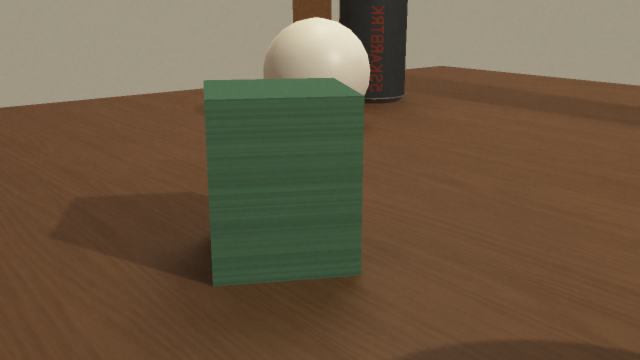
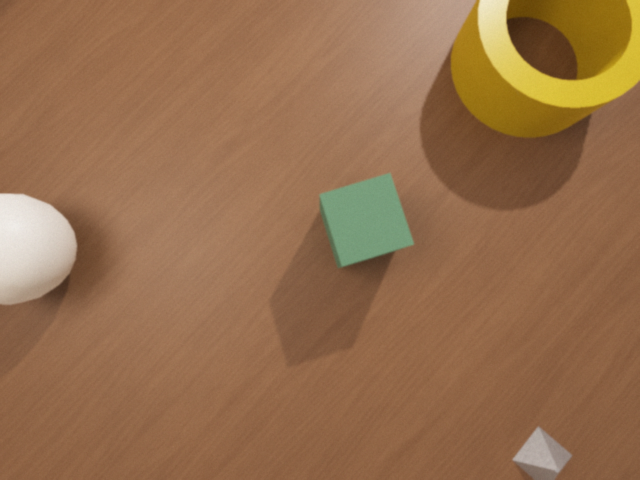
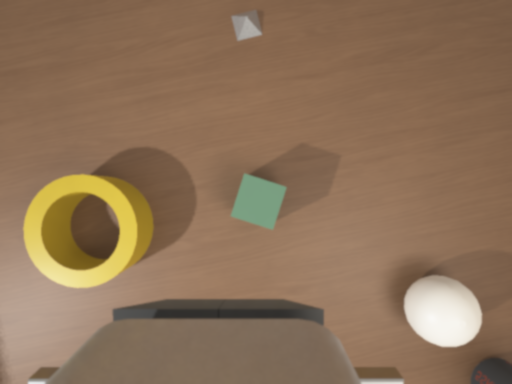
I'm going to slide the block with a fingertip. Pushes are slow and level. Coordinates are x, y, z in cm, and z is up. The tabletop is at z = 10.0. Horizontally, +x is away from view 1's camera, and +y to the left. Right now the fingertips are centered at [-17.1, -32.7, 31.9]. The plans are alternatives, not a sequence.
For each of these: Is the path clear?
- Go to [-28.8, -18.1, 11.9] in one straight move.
Yes
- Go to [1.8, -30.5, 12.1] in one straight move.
No
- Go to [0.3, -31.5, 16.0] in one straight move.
Yes
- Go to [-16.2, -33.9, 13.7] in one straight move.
Yes
